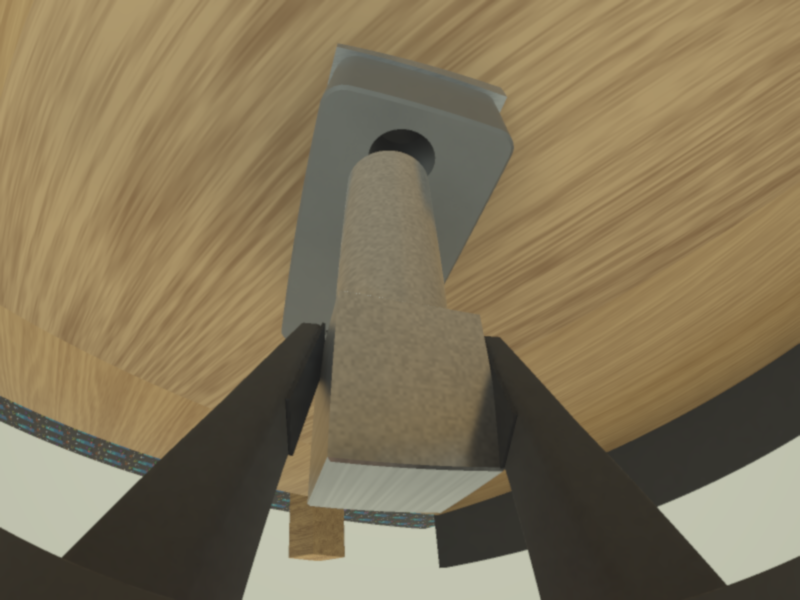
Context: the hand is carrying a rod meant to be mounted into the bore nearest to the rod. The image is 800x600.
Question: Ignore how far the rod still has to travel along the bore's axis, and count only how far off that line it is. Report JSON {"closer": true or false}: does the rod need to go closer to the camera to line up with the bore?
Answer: {"closer": false}
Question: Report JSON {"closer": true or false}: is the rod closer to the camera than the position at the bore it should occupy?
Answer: {"closer": true}
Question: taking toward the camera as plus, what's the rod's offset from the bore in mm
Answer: +8 mm
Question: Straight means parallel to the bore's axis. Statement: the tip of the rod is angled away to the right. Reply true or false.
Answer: false
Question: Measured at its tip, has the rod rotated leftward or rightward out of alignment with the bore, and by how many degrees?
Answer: Leftward, 2.4°
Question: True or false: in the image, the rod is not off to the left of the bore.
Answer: False
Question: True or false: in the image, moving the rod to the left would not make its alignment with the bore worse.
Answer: False
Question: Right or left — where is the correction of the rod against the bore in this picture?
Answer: Right
